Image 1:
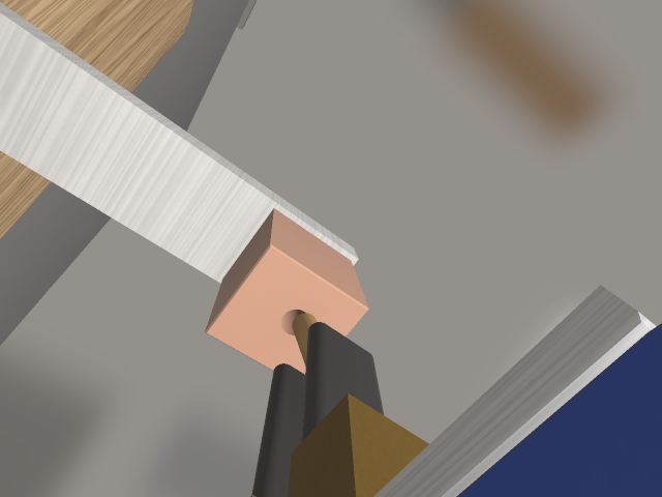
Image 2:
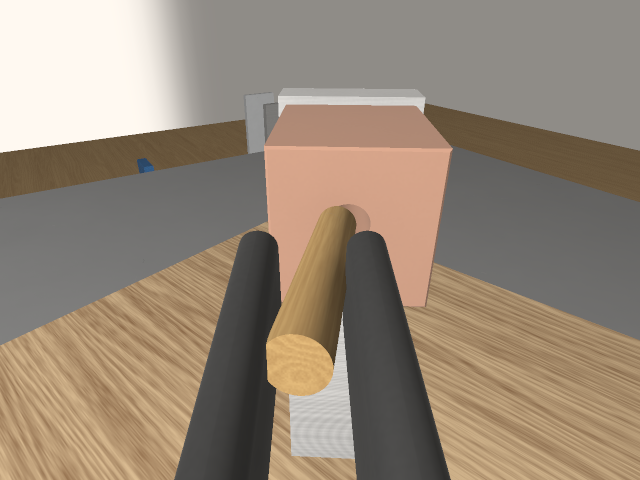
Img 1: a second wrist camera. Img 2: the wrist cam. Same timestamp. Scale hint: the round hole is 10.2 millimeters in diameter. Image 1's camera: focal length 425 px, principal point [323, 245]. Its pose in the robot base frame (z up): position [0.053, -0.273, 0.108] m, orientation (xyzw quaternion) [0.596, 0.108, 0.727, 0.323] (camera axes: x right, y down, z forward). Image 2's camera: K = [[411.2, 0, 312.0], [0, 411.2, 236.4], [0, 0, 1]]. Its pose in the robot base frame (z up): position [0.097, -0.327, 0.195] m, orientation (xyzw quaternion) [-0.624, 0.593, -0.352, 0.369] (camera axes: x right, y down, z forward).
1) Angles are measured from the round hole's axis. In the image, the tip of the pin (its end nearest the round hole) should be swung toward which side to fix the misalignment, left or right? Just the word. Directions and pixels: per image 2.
left
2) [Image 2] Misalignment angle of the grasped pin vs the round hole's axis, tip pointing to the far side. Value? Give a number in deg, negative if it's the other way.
7.7
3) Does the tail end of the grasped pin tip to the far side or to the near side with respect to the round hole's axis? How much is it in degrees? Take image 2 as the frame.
Near side, 7.7°
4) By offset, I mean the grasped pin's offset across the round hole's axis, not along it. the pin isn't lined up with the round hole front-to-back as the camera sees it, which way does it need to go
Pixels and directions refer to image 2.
back, away from the camera
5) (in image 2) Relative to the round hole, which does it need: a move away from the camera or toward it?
away
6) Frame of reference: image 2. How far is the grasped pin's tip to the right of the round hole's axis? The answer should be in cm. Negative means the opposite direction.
-0.24
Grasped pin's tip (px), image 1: [304, 324]
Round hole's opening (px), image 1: [295, 322]
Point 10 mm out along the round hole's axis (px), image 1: [296, 338]
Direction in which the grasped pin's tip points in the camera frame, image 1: [-0.24, -0.33, 0.91]
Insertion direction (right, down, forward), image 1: [-0.08, -0.34, 0.94]
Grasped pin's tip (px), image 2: [337, 224]
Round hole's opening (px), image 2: [347, 224]
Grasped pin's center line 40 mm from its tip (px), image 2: [307, 328]
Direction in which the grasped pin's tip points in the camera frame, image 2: [0.15, -0.36, 0.92]
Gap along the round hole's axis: 0.31 cm
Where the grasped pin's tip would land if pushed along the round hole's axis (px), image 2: [337, 218]
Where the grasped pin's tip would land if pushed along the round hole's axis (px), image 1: [304, 319]
